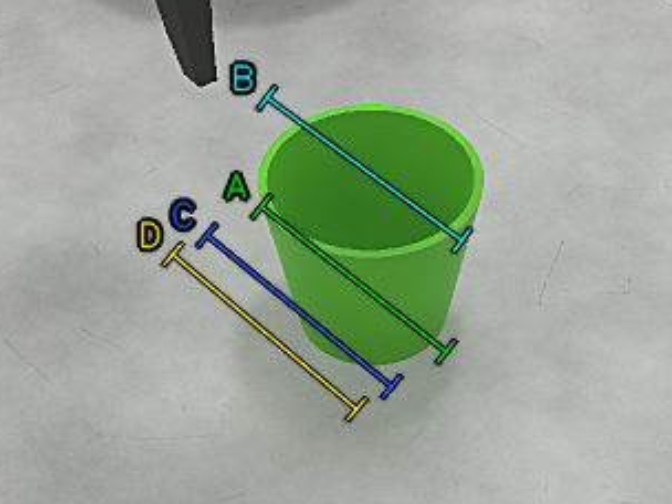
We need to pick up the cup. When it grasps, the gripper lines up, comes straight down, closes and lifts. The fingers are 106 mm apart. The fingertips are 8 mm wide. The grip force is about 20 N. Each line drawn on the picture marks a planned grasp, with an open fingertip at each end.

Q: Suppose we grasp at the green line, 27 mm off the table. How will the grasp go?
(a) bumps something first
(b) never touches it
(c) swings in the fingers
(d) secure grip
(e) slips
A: d
